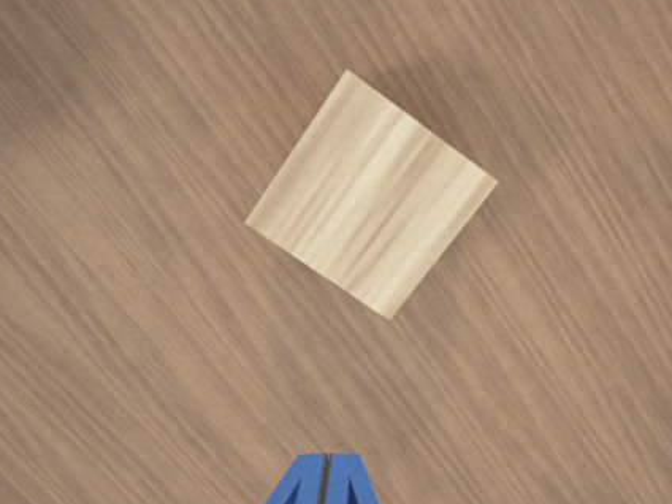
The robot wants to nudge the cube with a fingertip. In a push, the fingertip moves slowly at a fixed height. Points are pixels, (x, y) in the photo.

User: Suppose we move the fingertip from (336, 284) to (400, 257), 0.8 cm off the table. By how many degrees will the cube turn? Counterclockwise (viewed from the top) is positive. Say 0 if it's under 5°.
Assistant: 28
